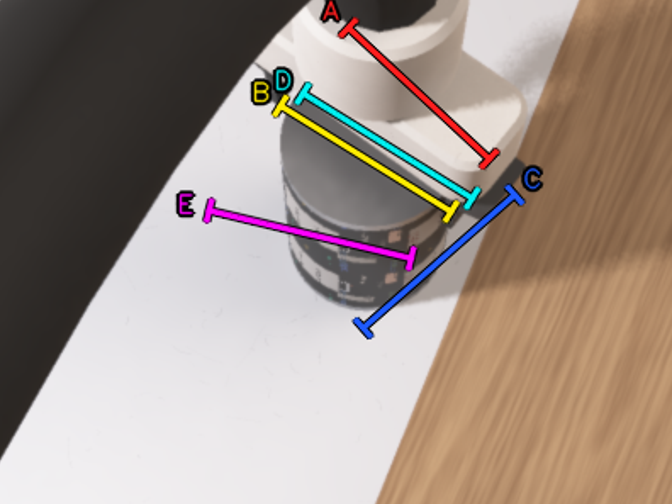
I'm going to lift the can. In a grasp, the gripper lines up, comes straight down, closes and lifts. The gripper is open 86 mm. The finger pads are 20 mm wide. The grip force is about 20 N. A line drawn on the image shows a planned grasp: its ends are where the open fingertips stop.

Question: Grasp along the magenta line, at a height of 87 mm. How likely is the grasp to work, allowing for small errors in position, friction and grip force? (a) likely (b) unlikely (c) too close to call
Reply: b
